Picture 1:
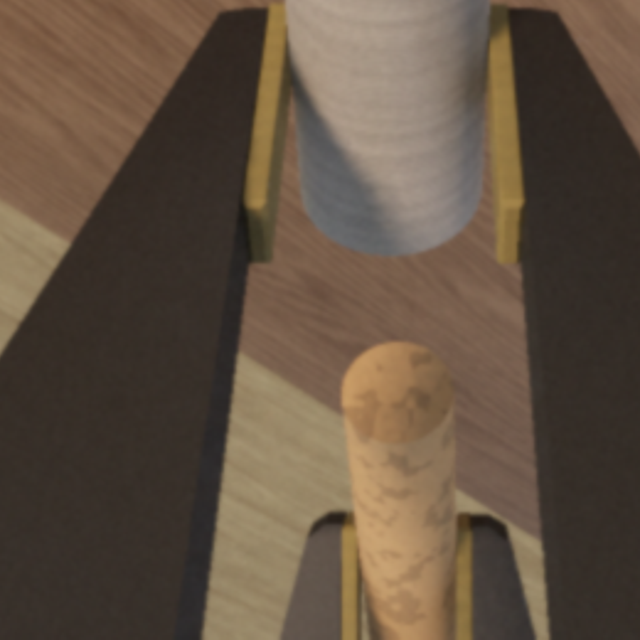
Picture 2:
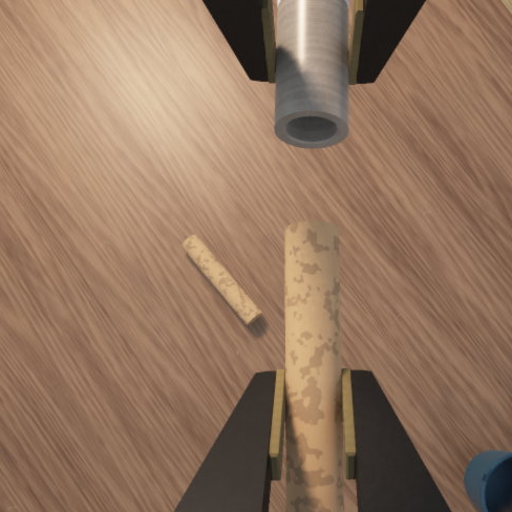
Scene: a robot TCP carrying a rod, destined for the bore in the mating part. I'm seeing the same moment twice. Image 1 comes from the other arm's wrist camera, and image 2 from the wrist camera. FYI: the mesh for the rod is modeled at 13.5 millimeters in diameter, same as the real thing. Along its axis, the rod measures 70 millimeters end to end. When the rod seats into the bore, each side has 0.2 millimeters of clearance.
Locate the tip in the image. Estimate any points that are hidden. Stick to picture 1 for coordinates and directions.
[397, 391]
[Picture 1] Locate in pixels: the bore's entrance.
[391, 182]
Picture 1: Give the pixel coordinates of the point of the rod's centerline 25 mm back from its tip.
[404, 495]
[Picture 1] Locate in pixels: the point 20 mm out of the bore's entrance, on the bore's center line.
[393, 295]
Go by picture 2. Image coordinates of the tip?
[311, 229]
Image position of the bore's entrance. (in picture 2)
[311, 130]
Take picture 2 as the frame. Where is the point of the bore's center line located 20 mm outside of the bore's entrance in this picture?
[310, 200]
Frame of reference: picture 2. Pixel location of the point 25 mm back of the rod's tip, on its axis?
[313, 328]
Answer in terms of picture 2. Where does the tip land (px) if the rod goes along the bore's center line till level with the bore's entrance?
[313, 118]
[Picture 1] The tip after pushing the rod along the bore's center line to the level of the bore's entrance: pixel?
[394, 226]
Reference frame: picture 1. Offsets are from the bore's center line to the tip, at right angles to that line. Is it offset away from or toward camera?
Toward
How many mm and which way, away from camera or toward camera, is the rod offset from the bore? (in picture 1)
6.2 mm toward the camera.
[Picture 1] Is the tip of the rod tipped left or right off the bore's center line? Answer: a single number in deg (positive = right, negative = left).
-1.5
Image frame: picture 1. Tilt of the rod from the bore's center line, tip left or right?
Left
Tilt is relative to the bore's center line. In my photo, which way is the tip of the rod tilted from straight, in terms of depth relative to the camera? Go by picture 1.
Toward the camera
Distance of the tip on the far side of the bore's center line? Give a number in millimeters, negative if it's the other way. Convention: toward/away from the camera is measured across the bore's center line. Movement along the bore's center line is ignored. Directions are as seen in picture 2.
-6.2
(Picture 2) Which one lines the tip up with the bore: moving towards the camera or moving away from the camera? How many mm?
6.2 mm away
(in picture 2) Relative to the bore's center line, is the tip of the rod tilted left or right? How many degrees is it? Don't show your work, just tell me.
1.5° left
